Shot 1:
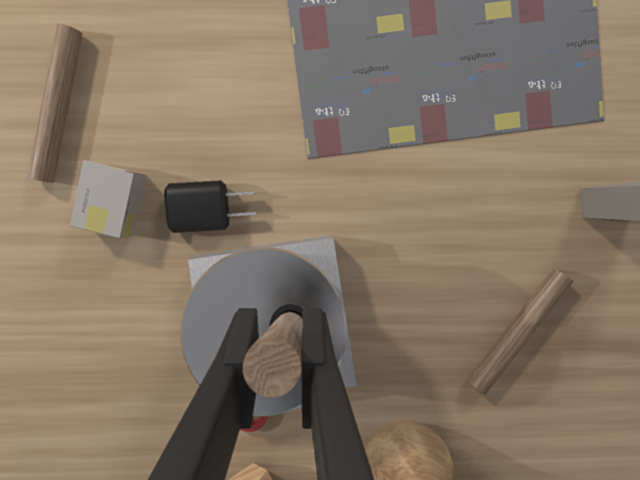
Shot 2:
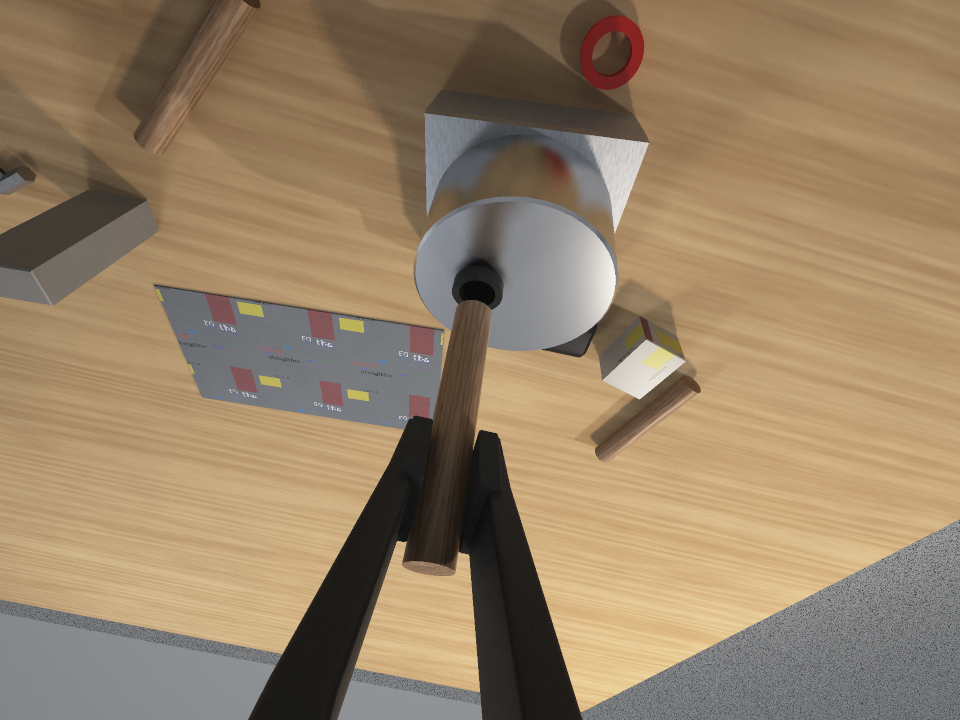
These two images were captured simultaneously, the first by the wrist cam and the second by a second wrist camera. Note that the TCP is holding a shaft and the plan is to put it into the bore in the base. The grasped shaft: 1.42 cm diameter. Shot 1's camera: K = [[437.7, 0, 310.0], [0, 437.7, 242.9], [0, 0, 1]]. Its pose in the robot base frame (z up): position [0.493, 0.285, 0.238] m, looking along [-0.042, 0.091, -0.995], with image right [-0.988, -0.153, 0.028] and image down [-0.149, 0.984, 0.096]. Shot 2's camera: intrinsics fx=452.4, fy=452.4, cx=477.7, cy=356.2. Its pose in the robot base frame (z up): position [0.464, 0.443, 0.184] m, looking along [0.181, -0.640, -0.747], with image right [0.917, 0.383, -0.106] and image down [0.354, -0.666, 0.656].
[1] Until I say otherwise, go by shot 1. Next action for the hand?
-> It's lined up and straight, so push it straight in.
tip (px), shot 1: (289, 328)
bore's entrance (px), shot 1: (290, 325)
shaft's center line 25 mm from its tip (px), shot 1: (286, 334)
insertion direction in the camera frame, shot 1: [0.00, 0.09, 1.00]
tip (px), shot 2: (473, 313)
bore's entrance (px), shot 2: (477, 294)
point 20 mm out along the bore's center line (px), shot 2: (470, 331)
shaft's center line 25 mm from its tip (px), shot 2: (464, 364)
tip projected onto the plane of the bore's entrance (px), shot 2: (477, 293)
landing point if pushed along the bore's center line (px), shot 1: (290, 325)
